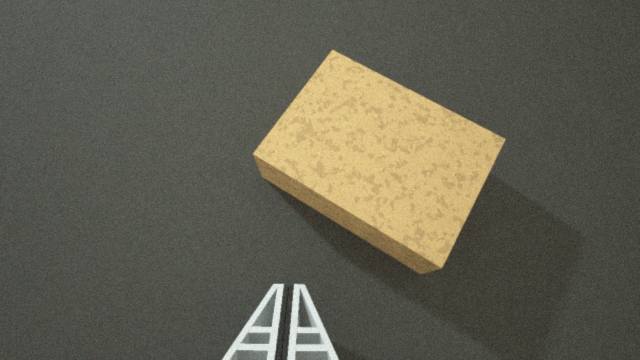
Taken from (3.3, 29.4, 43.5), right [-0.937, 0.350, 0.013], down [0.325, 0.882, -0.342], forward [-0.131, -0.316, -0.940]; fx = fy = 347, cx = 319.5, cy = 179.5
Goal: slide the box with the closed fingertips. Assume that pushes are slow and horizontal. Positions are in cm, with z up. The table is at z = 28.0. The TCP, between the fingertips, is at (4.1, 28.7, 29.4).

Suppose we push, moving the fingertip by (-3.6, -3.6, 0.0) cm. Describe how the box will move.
It slides, and turns clockwise by about 5° (seen from above).

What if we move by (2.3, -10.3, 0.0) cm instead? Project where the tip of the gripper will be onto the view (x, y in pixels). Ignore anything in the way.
(172, 99)

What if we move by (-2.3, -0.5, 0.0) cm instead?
(340, 261)
